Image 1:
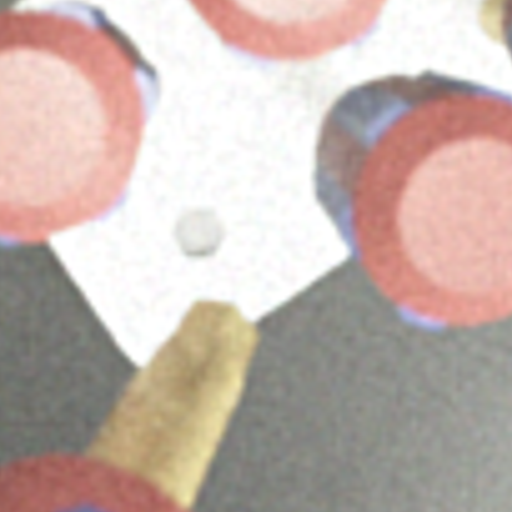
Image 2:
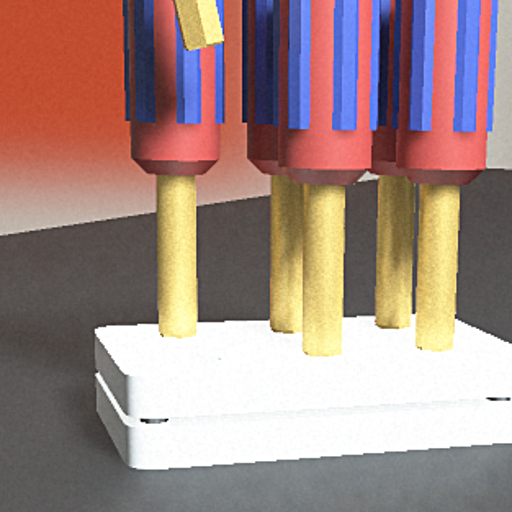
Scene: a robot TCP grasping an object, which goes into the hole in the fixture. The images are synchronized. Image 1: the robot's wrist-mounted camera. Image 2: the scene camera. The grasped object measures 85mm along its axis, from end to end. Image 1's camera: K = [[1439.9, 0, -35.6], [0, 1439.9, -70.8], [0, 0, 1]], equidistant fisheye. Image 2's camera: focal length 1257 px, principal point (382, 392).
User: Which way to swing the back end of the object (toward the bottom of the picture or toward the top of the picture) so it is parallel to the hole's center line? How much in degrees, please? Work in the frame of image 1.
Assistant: 7° up
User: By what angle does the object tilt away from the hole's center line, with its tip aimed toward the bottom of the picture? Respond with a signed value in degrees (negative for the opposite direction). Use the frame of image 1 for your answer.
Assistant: -7
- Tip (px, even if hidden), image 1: (214, 331)
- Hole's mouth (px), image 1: (199, 233)
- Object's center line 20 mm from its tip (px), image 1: (166, 423)
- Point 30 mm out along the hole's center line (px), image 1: (202, 278)
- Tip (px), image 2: (204, 47)
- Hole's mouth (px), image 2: (202, 358)
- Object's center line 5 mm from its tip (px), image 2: (197, 18)
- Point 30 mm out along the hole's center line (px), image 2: (200, 196)
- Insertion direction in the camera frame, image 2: [-0.03, 0.97, 0.23]
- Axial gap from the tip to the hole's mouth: 56.1 mm
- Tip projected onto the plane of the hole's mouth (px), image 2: (206, 358)
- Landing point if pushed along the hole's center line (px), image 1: (205, 229)
